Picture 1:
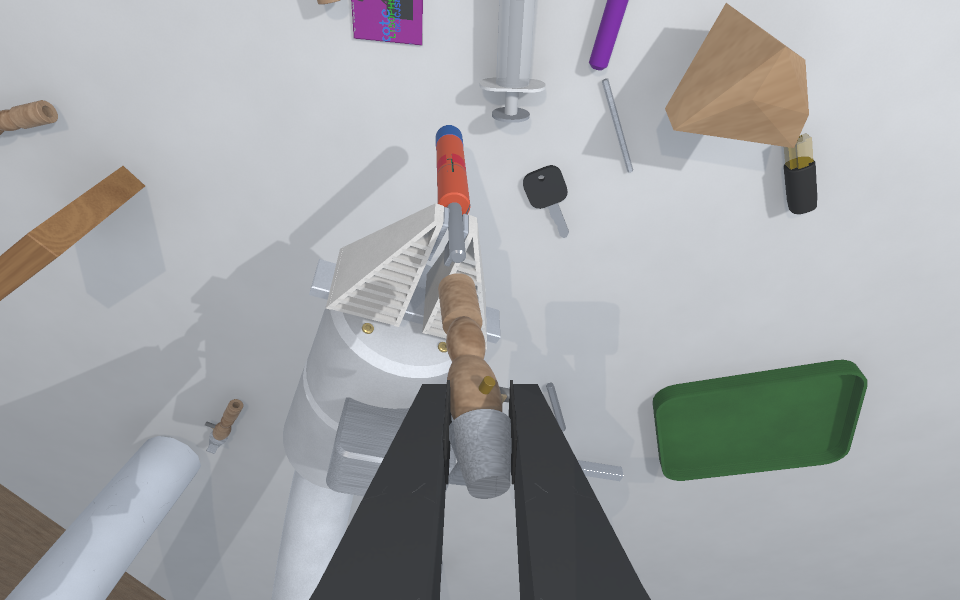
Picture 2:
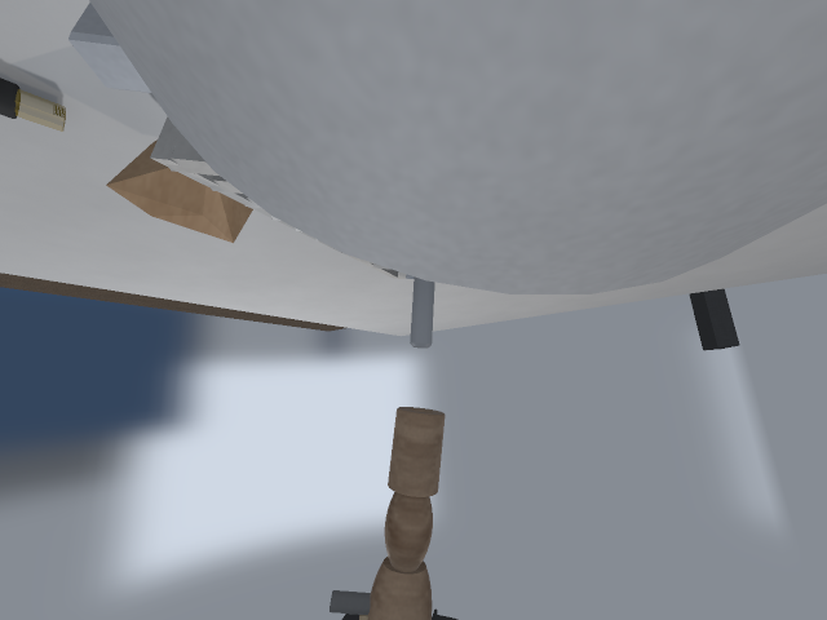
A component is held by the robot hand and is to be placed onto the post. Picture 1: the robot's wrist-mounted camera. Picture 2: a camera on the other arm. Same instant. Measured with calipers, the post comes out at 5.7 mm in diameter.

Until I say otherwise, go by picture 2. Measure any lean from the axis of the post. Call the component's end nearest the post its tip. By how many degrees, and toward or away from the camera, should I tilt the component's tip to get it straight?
1.8 degrees, away from the camera.
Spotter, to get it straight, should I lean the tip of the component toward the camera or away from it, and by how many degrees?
Away from the camera, 1.8°
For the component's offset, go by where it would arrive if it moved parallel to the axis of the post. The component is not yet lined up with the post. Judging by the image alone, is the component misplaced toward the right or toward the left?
Toward the right
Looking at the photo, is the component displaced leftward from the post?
No
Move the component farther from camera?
Yes
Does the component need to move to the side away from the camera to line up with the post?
Yes
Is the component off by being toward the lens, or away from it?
Toward the lens, 0.7 mm.
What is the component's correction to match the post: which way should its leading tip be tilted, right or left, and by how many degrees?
Left, 3.1 degrees
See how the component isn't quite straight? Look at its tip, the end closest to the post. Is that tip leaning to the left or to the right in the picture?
Right
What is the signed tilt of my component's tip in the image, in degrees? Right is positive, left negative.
3.1°
